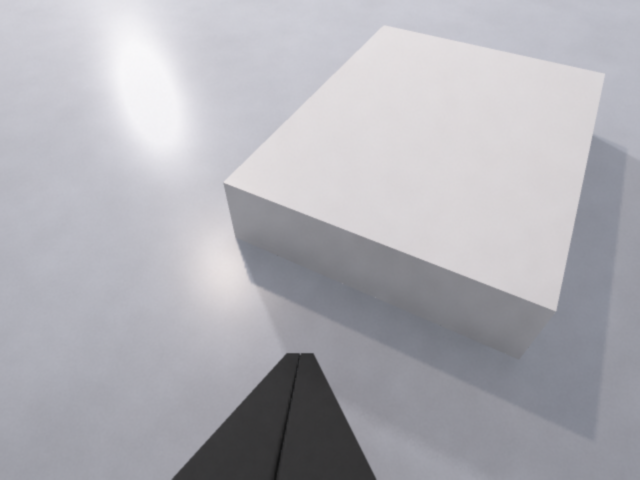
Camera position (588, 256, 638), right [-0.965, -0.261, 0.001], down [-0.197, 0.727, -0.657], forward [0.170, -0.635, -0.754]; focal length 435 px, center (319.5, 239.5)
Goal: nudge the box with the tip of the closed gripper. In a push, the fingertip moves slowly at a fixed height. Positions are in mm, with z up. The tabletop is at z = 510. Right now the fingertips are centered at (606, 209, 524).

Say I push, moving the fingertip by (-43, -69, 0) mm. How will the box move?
It slides, and turns counterclockwise by about 15° (seen from above).

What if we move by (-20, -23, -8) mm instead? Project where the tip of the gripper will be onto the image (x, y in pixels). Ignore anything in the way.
(382, 334)

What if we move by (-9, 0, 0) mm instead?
(331, 385)
